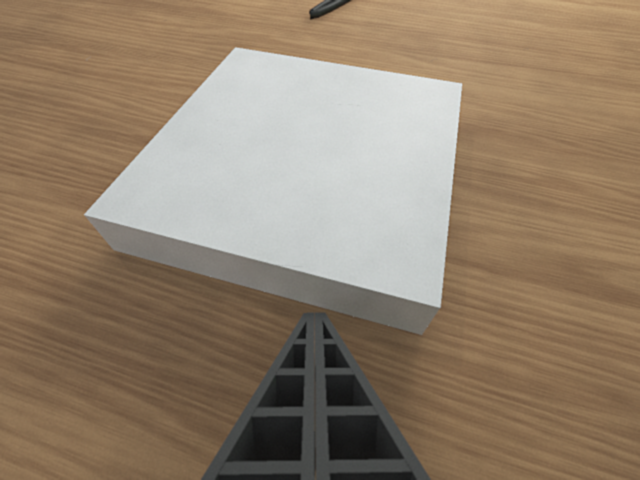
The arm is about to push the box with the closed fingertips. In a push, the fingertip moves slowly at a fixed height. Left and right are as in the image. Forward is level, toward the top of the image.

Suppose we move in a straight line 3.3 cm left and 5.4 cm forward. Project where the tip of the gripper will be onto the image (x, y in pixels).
(236, 209)

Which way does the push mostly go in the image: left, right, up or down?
up

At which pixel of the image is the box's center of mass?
(306, 157)

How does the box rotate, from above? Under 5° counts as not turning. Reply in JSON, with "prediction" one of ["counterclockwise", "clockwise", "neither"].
{"prediction": "clockwise"}
